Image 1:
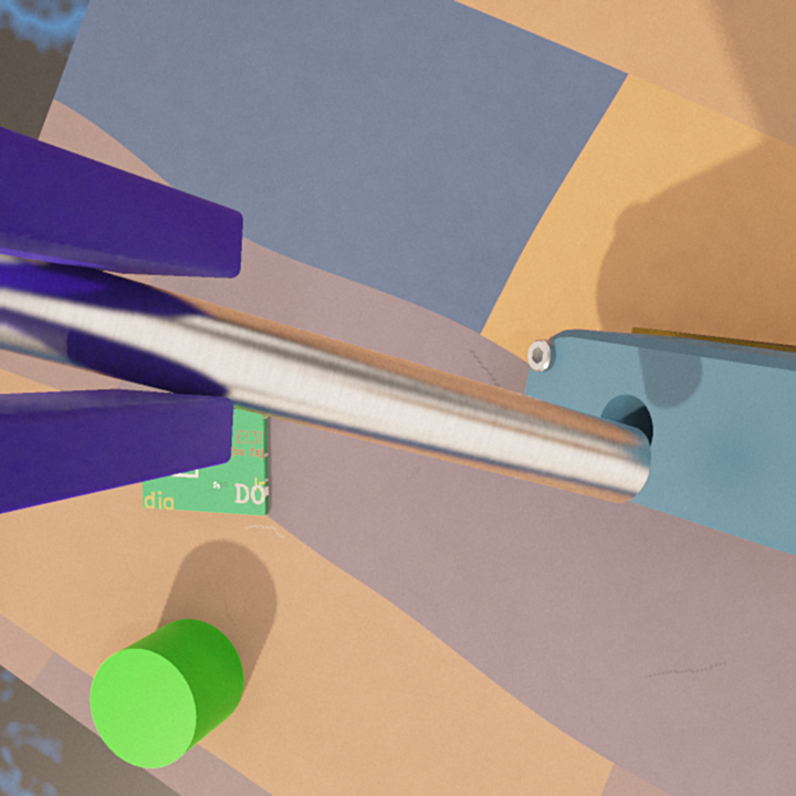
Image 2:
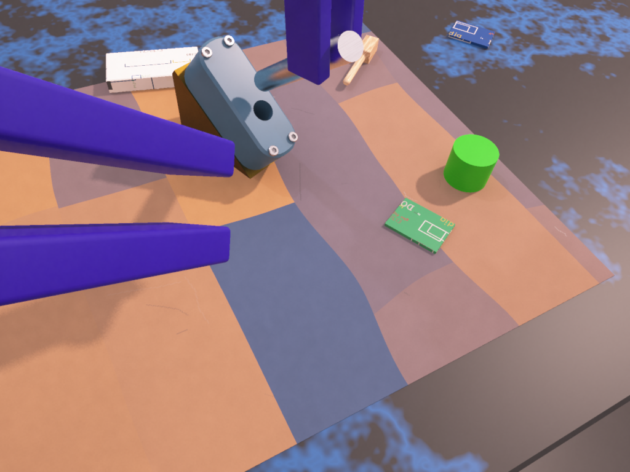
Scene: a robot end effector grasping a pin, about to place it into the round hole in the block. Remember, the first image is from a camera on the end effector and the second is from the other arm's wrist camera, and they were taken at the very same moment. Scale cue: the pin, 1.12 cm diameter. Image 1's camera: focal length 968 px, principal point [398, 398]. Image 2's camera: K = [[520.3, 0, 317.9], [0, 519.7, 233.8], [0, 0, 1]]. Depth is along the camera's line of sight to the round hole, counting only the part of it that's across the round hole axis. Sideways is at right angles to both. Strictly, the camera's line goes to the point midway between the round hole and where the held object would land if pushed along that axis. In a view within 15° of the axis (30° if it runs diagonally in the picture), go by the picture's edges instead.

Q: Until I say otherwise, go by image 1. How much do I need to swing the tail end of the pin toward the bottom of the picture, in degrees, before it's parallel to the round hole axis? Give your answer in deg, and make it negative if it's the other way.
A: 13
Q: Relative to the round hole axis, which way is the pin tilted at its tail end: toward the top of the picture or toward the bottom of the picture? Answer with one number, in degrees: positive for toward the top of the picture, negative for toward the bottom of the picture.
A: 13
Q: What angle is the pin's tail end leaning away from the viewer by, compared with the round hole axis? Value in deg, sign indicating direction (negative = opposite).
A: 8
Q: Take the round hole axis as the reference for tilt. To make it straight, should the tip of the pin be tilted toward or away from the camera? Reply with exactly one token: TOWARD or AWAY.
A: AWAY
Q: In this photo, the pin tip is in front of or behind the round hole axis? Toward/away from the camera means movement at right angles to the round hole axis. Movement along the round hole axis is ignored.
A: in front
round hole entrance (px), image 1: [625, 430]
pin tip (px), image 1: [623, 464]
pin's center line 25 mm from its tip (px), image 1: [478, 425]
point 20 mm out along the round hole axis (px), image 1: [532, 430]
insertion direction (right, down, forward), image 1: [0.82, 0.02, 0.57]
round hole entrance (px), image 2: [263, 110]
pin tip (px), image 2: [264, 80]
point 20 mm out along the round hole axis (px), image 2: [279, 96]
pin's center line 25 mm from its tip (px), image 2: [283, 72]
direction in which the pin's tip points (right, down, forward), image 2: [-0.46, -0.12, 0.88]
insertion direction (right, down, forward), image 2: [-0.51, 0.14, 0.85]
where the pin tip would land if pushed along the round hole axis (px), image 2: [254, 89]
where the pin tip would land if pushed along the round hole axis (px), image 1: [680, 463]
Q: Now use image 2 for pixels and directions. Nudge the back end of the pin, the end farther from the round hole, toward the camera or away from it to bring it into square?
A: Away from it
